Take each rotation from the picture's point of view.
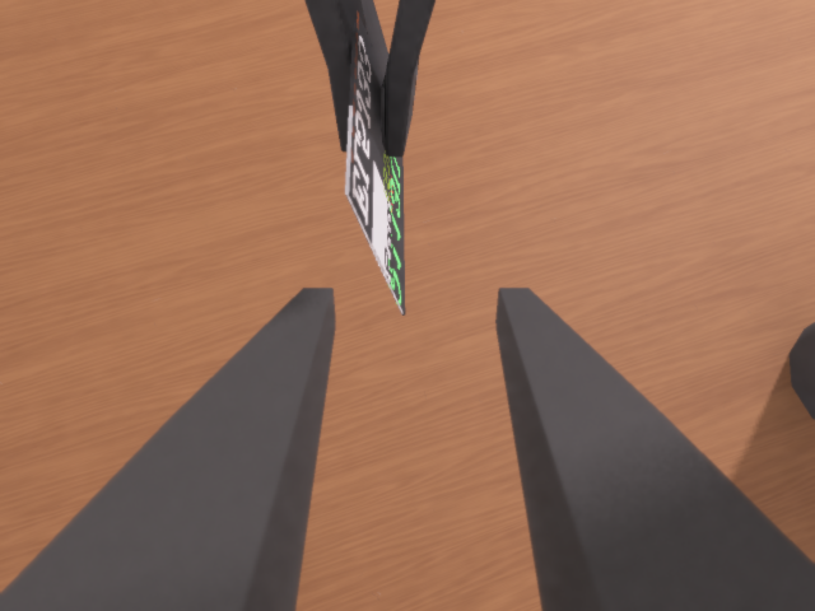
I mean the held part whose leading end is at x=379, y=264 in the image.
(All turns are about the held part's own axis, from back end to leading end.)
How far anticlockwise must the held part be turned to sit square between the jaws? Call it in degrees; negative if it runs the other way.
-12

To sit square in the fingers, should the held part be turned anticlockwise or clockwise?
Clockwise
